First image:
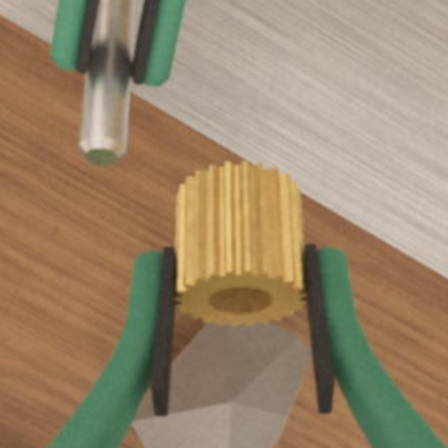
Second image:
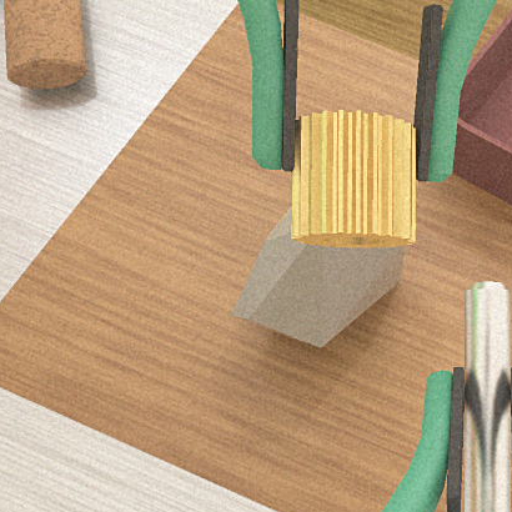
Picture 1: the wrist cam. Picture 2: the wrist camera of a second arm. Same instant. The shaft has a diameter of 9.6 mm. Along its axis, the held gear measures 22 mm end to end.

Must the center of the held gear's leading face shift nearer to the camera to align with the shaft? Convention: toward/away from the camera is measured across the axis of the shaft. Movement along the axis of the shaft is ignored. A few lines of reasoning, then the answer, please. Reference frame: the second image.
The second image: leading end at (354, 241), shaft at (487, 283)
The first image: leading end at (238, 196), shaft at (101, 157)
Let g be the gap along the axis, d the offset away from the second image's camera, and s the offset to the right in the second image
s ≈ -27.0 mm
In the second image it looks 8.4 mm out along the axis: 1.0 g - 0.08 d - 0.01 s = 8.4
In the first image it looks 5.1 mm out along the axis: 0.83 g + 0.56 d - 0.02 s = 5.1
Solving: g = 7.9 mm, d = -3.5 mm
So: No
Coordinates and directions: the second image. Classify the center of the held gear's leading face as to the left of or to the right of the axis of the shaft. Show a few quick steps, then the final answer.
Leading end at (354, 241), shaft at (487, 283)
Gap along the axis ≈ 7.9 mm
Pushed straight on, it lands at (354, 280)
Its miss has a component of 132.9 px to the left
Scale that way ≈ 4.93 px/mm
Offset = 132.9 / 4.93 = 27.0 mm
So: Left
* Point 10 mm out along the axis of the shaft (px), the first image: (97, 200)
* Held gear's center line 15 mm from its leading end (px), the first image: (240, 264)
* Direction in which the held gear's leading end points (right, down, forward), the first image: [-0.01, -0.87, 0.49]
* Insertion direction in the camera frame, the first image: [-0.01, -0.87, 0.49]
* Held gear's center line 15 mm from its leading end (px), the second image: (355, 166)
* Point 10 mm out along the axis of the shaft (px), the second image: (487, 235)
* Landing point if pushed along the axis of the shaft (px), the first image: (237, 162)
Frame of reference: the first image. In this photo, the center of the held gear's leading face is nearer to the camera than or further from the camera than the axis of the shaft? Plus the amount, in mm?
0.2 mm further
